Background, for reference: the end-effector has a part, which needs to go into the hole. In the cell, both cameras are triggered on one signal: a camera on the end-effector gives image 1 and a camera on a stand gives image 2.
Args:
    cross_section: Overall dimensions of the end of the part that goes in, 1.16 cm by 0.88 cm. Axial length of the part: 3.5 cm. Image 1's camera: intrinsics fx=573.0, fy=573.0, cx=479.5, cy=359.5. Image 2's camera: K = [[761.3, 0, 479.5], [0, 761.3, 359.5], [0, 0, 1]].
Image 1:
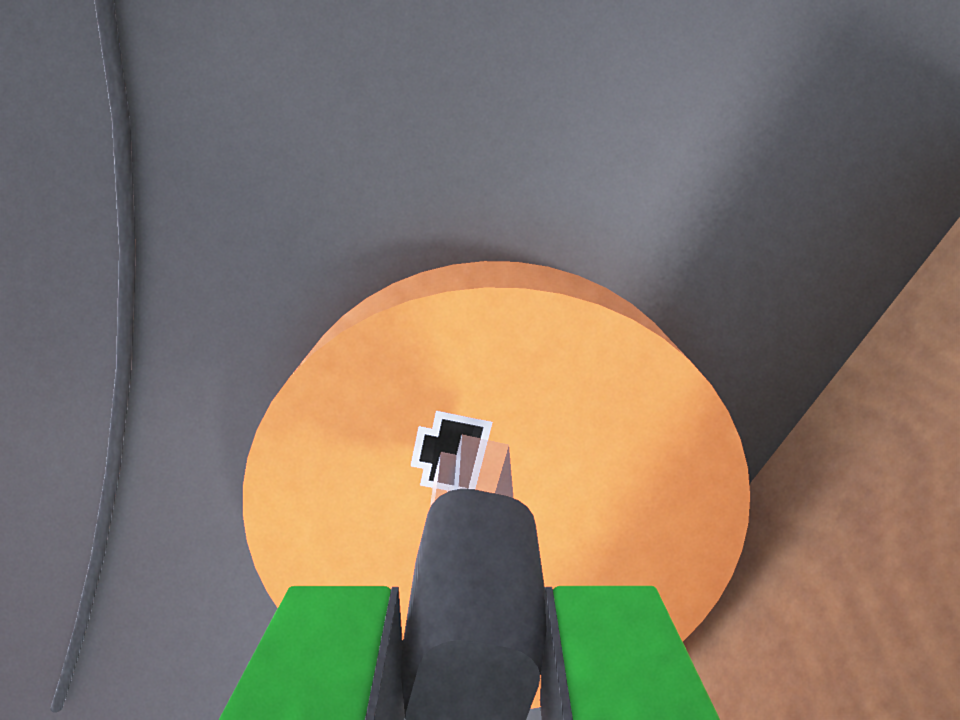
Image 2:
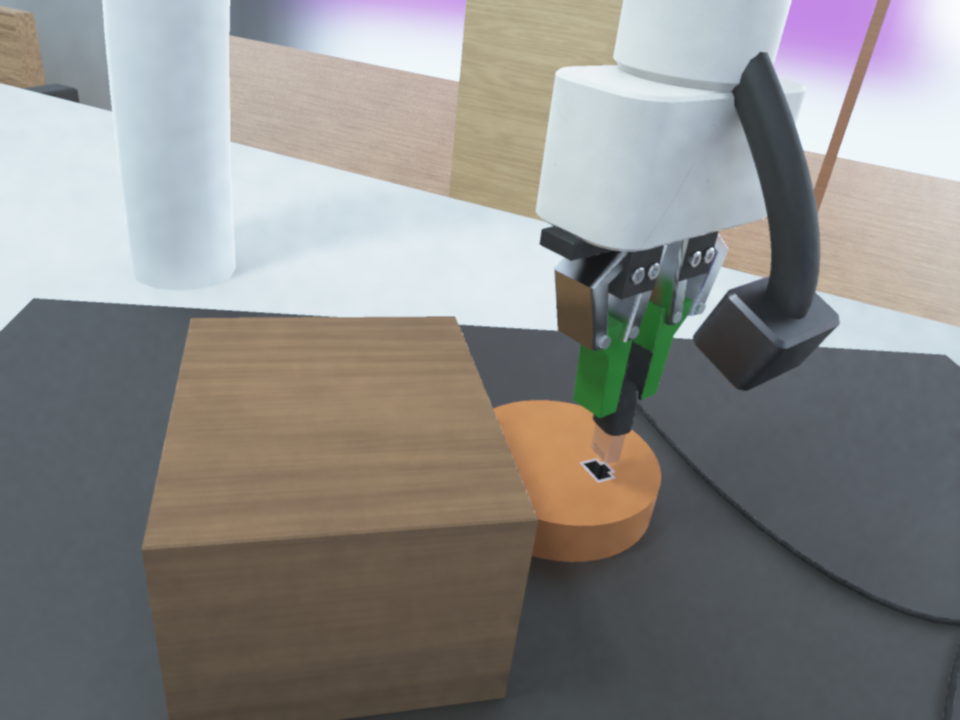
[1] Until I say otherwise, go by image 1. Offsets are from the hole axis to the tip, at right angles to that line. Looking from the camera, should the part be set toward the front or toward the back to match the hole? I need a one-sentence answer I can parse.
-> It should be set toward the back.
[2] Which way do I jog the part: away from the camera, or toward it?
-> away
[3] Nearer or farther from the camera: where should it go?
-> farther
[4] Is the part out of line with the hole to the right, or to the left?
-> right
